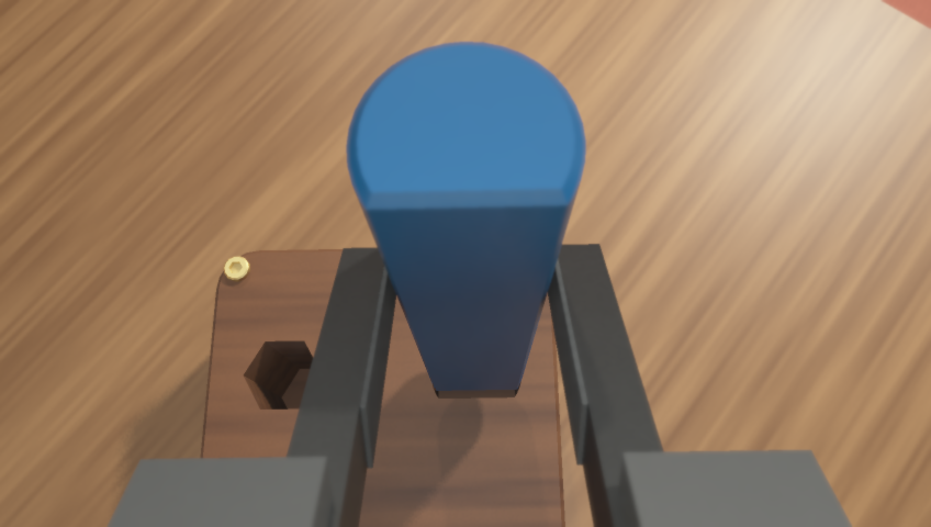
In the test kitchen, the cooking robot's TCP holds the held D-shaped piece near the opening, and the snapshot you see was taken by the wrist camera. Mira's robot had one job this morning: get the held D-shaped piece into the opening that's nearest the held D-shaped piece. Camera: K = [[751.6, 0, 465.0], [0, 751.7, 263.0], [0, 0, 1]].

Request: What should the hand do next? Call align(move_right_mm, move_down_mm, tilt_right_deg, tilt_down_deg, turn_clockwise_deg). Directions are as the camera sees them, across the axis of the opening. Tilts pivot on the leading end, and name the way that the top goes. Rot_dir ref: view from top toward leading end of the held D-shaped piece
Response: align(0.0, 0.0, 0, 0, 0)
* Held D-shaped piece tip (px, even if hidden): (476, 363)
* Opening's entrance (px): (476, 371)
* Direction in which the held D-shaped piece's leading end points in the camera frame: [0.02, 0.31, 0.95]
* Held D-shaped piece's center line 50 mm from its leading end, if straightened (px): (475, 308)
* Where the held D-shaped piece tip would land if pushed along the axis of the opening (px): (476, 371)
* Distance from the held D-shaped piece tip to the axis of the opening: 0.00 cm
